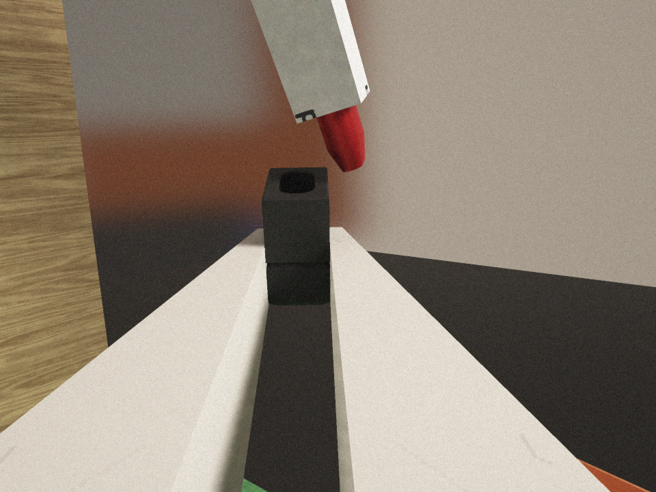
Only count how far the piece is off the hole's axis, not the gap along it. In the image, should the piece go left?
Yes

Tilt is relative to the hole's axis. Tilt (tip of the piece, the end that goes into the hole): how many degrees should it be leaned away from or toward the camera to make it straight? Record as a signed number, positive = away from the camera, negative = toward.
5°

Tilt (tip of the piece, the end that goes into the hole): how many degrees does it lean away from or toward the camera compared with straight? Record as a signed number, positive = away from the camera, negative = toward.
-5°

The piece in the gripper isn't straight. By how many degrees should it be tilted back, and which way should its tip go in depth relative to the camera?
5°, tip away from the camera

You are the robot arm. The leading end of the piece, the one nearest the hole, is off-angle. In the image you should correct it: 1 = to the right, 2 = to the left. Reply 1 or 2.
2

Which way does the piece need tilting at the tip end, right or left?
Left

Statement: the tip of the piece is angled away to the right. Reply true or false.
true

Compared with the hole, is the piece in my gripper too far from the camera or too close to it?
It's too far from the camera.
